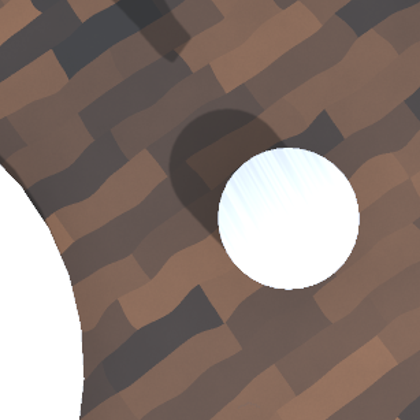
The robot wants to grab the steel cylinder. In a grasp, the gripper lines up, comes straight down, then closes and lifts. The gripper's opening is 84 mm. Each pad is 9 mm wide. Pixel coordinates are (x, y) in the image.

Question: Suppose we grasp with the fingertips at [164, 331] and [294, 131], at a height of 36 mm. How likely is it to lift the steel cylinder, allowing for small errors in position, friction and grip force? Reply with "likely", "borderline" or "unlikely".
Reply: borderline
